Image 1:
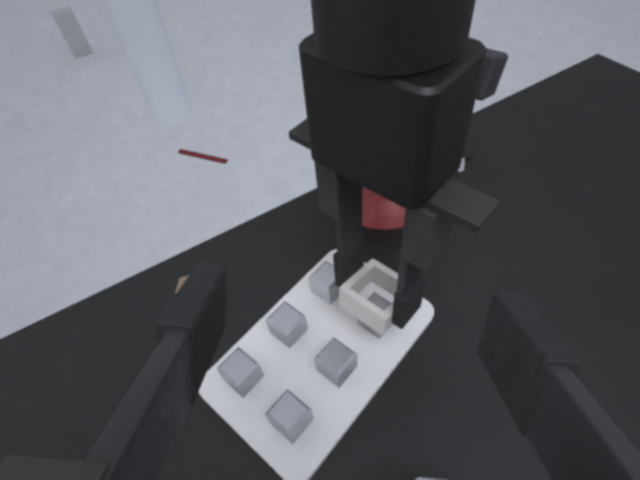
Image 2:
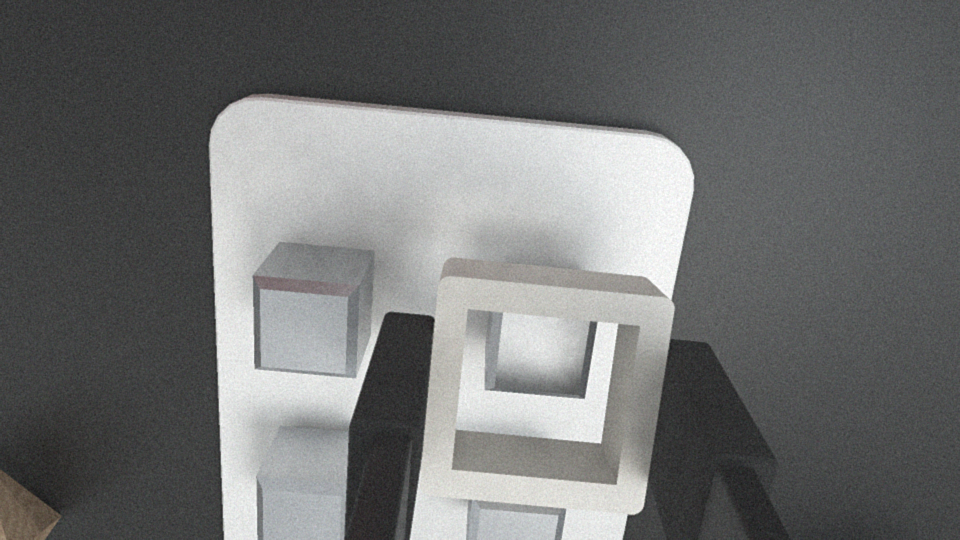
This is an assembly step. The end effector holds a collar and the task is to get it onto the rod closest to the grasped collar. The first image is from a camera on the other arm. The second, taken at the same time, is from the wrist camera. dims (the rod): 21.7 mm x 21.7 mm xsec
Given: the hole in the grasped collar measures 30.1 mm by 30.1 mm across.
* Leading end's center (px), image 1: [375, 303]
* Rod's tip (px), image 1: [377, 307]
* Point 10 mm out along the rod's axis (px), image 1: [377, 300]
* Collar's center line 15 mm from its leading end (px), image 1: [378, 290]
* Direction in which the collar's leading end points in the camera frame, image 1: [-0.04, 0.72, 0.69]
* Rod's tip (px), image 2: [541, 354]
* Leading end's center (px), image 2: [536, 366]
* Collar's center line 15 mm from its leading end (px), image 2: [542, 393]
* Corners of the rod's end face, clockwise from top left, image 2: [503, 311], [590, 319], [577, 395], [494, 387]
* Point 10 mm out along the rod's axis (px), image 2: [544, 378]
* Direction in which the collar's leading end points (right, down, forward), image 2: [0.00, -0.20, 0.98]
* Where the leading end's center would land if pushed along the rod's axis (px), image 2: [535, 354]
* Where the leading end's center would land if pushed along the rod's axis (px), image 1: [375, 306]
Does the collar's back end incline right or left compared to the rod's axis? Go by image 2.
Right
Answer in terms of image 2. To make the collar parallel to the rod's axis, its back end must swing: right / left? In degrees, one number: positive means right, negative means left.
-2
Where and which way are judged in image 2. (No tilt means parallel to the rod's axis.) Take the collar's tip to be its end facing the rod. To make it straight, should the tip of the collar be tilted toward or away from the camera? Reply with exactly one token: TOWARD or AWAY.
TOWARD
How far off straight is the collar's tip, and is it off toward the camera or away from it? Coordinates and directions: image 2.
10°, away from the camera
